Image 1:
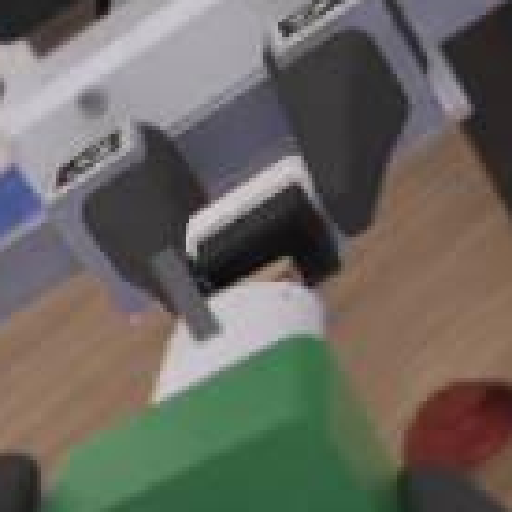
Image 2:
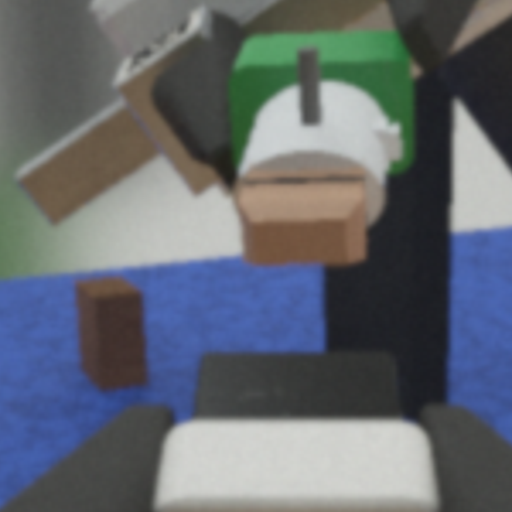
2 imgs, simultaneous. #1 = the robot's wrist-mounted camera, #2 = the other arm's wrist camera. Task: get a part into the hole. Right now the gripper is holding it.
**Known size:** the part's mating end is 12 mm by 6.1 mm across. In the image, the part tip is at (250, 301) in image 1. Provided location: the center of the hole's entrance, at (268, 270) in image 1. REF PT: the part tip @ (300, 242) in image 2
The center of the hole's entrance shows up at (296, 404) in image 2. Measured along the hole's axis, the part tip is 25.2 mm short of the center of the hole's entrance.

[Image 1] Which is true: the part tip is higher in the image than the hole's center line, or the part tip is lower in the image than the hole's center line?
higher
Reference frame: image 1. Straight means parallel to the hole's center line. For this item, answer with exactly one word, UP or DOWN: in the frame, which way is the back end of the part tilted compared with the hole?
DOWN
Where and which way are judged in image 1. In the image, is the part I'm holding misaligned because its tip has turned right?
Yes
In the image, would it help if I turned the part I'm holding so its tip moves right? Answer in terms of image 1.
No
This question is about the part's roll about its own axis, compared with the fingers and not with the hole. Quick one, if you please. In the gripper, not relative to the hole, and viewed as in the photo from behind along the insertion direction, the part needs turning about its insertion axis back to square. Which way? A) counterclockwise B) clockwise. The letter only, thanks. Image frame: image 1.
B
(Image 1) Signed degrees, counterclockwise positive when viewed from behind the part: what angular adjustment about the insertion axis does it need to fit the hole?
+3
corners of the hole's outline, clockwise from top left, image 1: (206, 274), (299, 216), (329, 265), (237, 321)
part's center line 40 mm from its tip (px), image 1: (226, 464)
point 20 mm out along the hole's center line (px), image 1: (272, 317)
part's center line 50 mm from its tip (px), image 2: (324, 100)
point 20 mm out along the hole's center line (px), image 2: (296, 303)
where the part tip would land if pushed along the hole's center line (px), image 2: (300, 360)
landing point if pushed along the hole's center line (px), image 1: (247, 243)
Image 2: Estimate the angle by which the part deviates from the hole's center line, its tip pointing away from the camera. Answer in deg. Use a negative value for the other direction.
0
